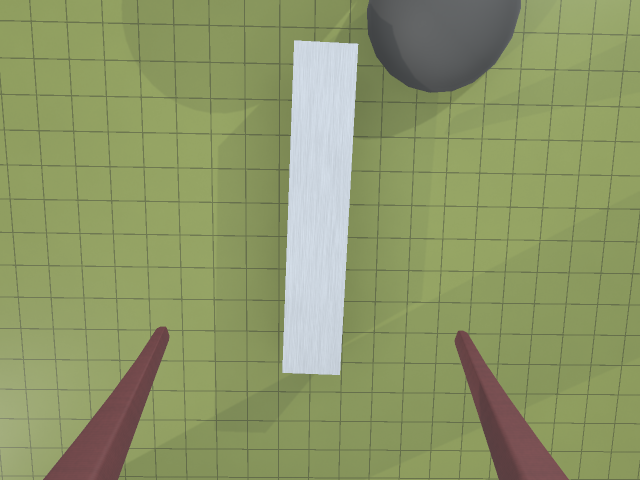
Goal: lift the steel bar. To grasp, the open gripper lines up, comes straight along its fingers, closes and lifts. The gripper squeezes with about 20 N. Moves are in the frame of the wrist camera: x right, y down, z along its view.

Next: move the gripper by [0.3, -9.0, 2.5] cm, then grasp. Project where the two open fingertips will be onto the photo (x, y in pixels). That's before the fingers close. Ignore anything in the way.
[200, 92] and [441, 97]

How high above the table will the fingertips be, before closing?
4.4 cm

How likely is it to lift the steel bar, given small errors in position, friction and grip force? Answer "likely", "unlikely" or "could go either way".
unlikely

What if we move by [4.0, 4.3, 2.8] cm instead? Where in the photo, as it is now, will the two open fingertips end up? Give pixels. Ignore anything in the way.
[293, 420] and [528, 422]

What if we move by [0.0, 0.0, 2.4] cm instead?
[192, 316] and [434, 320]

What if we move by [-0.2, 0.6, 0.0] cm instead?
[160, 348] and [448, 352]
